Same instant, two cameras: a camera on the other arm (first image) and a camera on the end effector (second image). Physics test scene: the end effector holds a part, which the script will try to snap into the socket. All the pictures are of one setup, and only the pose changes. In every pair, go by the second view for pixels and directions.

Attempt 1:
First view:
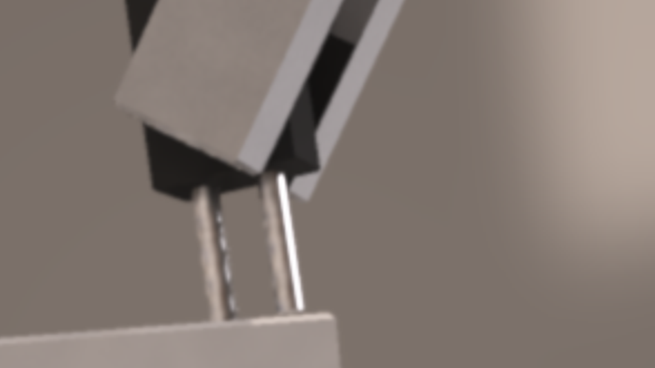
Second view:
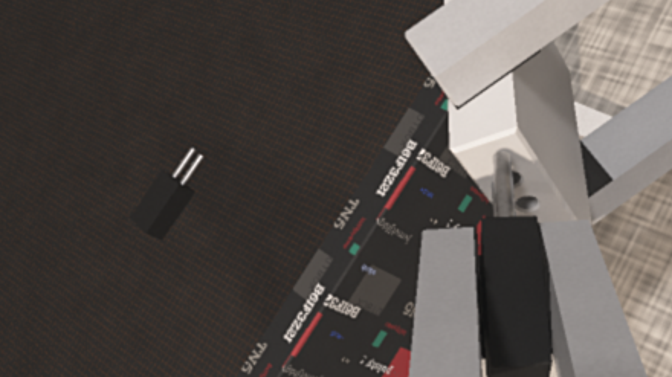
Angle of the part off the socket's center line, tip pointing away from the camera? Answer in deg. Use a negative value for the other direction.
-3

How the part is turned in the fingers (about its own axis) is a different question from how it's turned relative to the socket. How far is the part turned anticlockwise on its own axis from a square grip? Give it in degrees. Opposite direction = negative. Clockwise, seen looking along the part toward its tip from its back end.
-3

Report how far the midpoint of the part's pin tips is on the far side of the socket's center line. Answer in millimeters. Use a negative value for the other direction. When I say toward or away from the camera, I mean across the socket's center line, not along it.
-7

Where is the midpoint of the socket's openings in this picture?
[518, 192]

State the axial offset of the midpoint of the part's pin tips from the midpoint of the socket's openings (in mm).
1

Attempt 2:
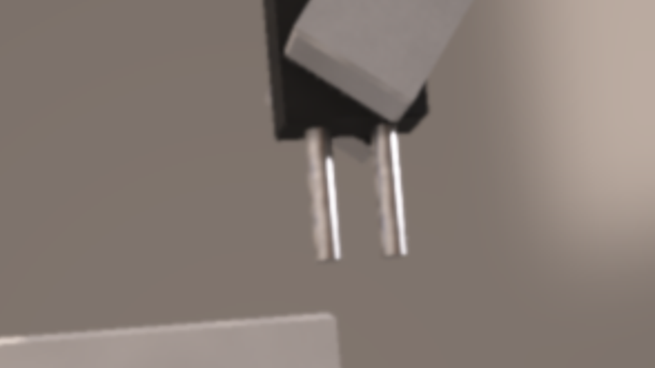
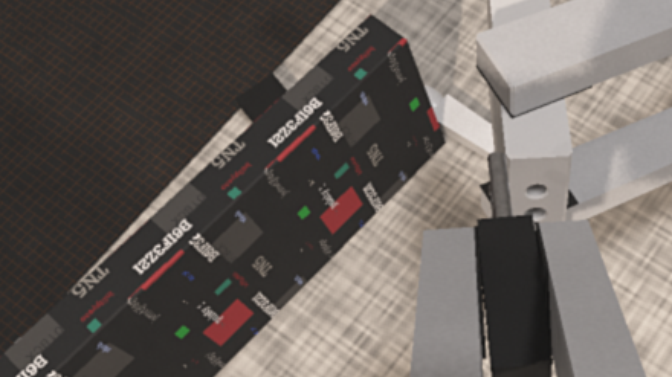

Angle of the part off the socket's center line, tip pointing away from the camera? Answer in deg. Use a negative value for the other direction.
0

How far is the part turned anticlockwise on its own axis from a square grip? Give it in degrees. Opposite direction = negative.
0

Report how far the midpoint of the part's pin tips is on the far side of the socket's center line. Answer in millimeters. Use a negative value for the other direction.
-22

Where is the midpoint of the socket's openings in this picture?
[536, 203]

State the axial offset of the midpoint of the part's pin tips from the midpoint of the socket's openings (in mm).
8

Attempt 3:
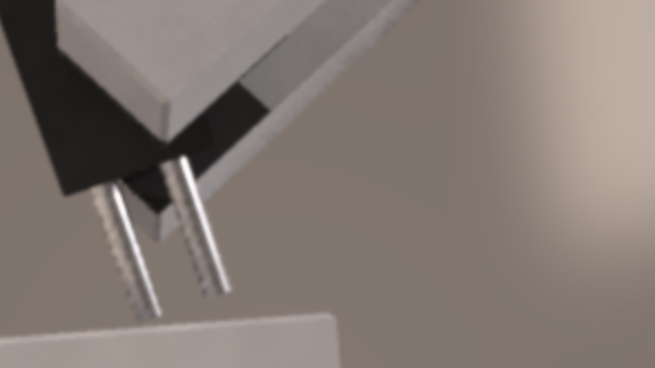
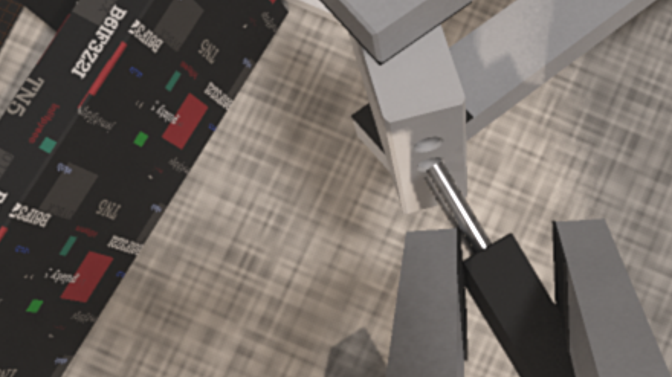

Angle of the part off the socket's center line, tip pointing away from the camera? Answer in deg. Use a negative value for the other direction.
-16

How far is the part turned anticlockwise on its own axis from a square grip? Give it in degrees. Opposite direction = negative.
-8

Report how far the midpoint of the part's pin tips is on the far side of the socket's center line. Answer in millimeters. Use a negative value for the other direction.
0

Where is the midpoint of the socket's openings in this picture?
[429, 154]

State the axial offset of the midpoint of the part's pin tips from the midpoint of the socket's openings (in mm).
3

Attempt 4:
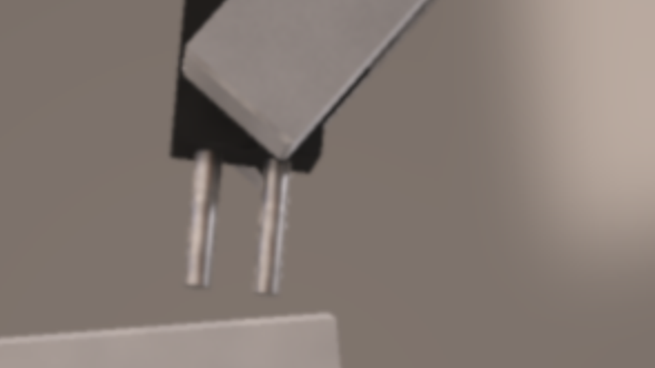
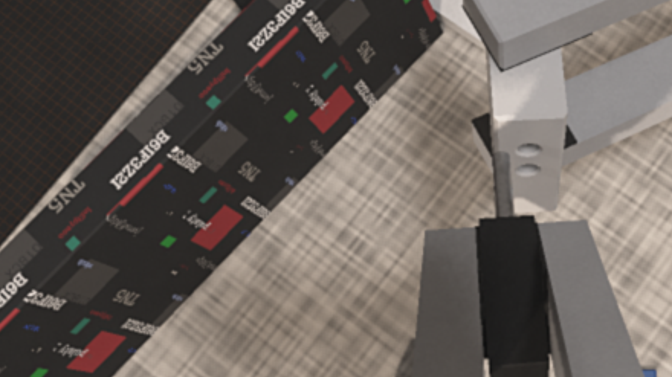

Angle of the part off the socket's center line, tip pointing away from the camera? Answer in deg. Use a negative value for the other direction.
+10

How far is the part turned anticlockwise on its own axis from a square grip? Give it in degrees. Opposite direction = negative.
0

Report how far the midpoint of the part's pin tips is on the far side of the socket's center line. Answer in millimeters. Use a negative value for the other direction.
-6

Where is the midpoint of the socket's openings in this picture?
[528, 160]

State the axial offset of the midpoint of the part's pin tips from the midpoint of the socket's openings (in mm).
5
